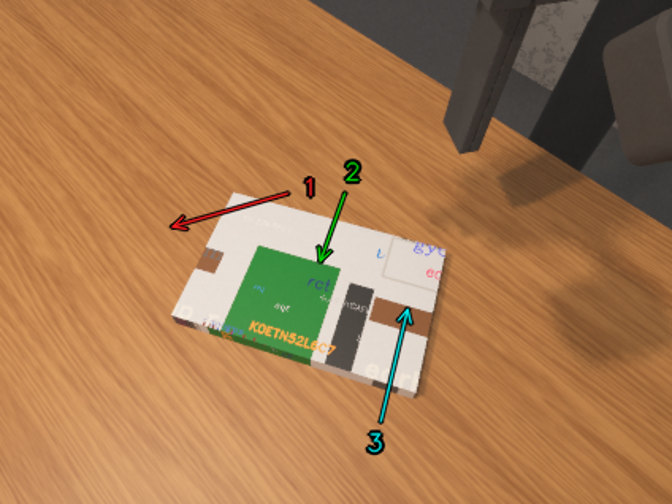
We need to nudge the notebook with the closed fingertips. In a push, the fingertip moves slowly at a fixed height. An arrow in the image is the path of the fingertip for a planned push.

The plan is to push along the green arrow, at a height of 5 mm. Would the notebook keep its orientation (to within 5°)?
Yes

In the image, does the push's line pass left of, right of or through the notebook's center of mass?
Through it

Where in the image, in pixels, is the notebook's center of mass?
[314, 285]

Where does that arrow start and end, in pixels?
From [344, 193] to [320, 261]
